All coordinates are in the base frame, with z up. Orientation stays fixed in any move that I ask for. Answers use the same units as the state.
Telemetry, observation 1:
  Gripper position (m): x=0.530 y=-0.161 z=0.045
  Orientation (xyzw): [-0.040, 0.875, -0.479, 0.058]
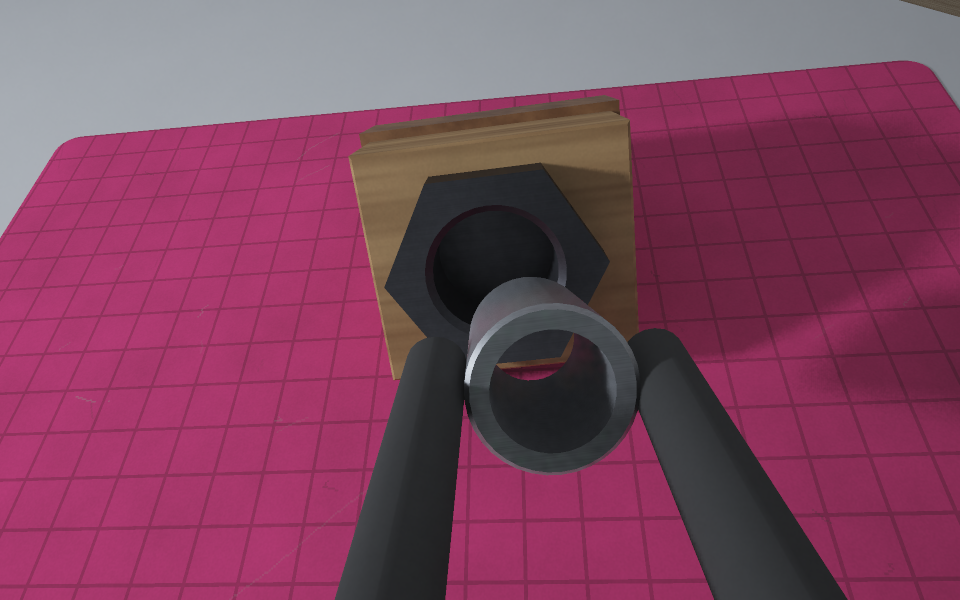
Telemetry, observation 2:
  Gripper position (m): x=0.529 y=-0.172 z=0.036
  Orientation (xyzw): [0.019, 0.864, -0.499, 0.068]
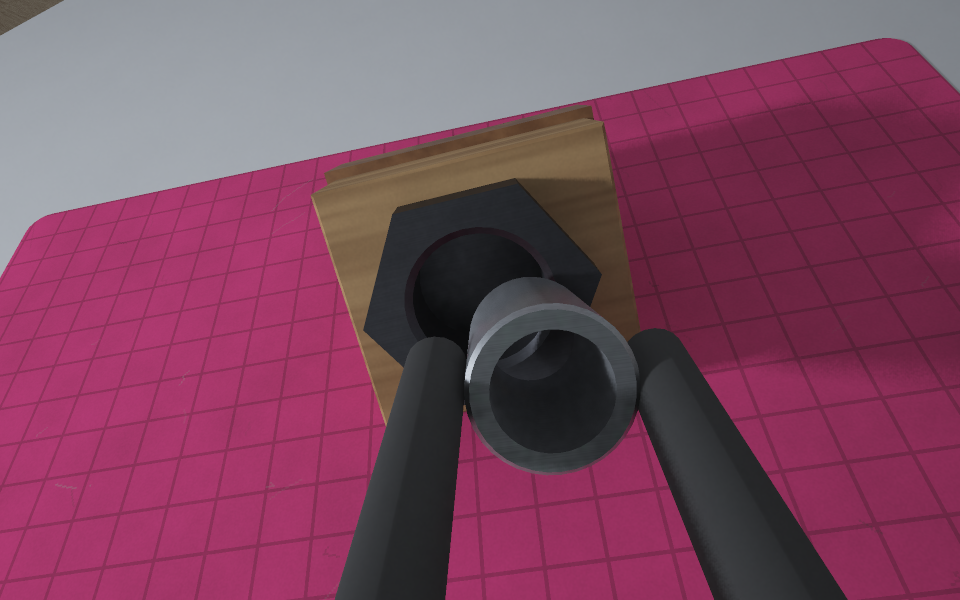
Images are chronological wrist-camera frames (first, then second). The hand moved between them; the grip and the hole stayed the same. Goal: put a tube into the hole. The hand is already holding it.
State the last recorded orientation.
[0.019, 0.864, -0.499, 0.068]
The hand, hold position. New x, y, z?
x=0.529 y=-0.172 z=0.036
